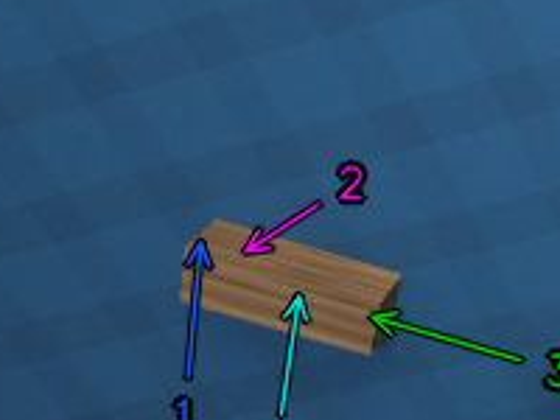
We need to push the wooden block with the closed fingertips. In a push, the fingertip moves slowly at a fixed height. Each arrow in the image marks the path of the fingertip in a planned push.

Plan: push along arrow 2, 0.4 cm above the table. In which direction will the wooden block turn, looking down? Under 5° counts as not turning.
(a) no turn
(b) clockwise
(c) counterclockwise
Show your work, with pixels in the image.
The push goes from (318, 204) to (246, 251).
In the image, it goes mostly left.
The center of mass is at (293, 287). Projected to the push's height, it's at (299, 280).
The push's line passes above the center of mass.
Pushing left, above the center of mass, turns it counterclockwise.
Answer: c
